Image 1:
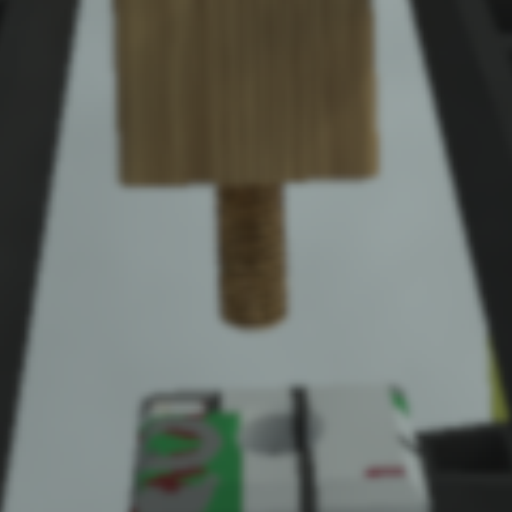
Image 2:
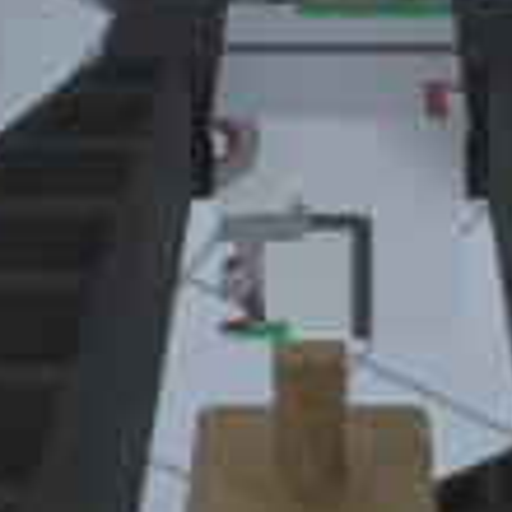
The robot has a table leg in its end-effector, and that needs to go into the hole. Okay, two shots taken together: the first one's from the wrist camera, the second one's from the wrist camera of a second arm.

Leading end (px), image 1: (253, 314)
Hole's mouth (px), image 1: (276, 427)
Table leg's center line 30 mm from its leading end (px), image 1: (244, 46)
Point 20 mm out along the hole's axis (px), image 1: (269, 248)
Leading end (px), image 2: (309, 336)
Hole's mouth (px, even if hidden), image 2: (332, 255)
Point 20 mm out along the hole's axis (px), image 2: (332, 414)
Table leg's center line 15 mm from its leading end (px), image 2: (311, 450)
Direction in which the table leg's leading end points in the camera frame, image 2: [0.00, -0.93, -0.38]
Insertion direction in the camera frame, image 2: [0.00, -0.92, -0.38]
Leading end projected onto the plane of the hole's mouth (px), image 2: (309, 243)
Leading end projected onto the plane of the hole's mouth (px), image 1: (258, 416)
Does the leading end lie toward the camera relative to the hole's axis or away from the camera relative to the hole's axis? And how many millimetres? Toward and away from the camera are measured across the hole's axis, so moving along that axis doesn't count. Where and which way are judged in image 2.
Away, 2.0 mm
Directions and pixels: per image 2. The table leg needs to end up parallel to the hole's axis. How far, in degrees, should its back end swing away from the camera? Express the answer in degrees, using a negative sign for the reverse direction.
0.3
